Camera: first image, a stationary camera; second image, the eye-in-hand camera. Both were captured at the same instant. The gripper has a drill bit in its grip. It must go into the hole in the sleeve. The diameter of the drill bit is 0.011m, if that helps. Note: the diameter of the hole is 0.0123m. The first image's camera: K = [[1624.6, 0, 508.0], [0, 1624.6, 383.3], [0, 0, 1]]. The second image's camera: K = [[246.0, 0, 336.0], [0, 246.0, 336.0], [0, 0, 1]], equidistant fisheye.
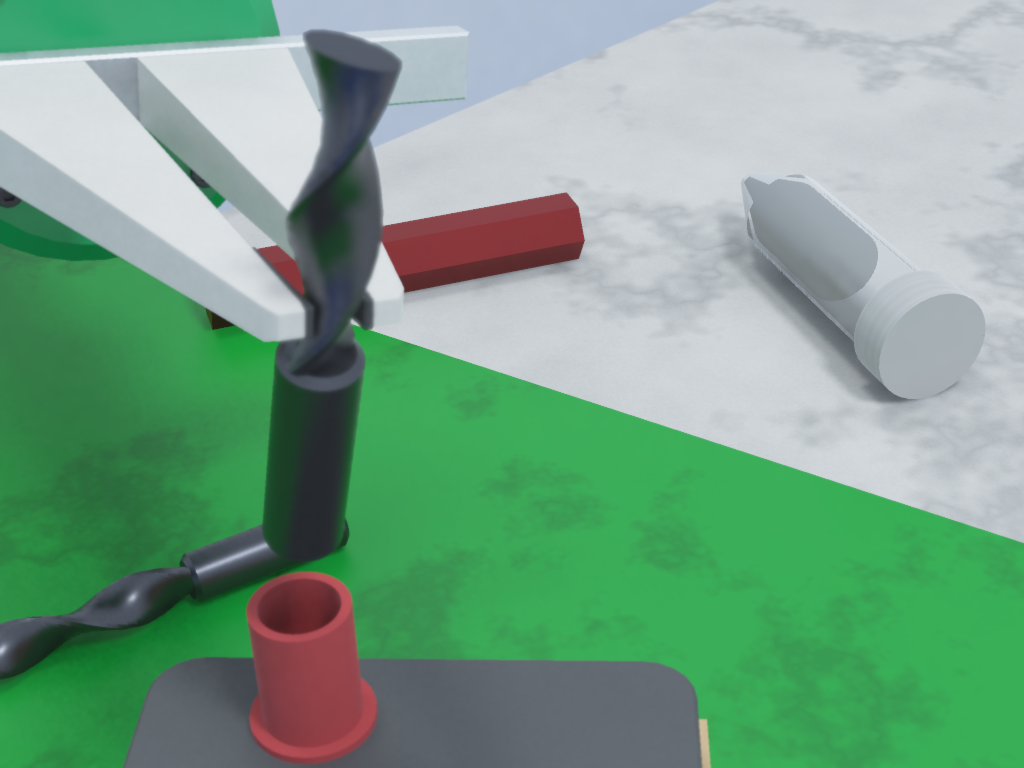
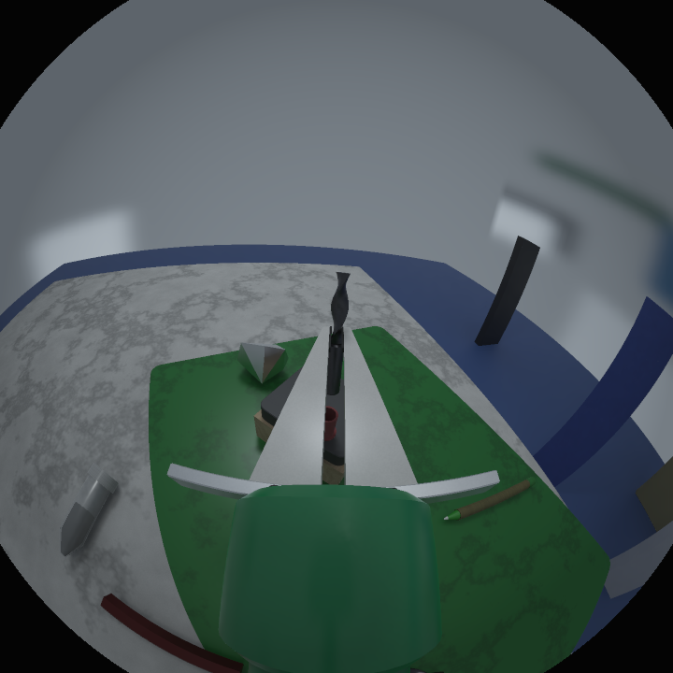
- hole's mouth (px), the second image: (327, 414)
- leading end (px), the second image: (331, 392)
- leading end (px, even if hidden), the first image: (302, 534)
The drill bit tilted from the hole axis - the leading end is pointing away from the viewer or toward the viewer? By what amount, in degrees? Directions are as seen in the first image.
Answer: 15° away
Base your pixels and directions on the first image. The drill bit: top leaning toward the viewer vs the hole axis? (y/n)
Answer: yes
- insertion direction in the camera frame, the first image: [0.03, 0.83, 0.55]
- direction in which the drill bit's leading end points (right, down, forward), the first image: [-0.15, 0.68, 0.72]
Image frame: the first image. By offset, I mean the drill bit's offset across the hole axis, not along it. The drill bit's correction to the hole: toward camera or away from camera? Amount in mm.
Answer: Away from camera, 5.6 mm.
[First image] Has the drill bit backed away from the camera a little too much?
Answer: No
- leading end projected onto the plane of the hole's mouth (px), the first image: (314, 629)
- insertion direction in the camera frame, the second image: [-0.16, 0.82, 0.55]
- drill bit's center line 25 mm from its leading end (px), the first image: (314, 412)
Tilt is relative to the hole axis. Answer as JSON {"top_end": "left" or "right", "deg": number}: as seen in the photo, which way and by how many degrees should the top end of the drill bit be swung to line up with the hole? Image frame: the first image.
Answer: {"top_end": "left", "deg": 8}
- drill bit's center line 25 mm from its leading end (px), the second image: (334, 358)
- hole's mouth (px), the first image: (299, 606)
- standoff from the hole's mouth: 17.3 mm
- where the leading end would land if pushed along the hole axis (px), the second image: (327, 407)
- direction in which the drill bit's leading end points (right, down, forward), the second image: [-0.09, 0.95, 0.30]
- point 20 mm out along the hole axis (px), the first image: (284, 496)
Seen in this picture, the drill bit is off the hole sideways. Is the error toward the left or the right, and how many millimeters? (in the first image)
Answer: Toward the right, 1.7 mm
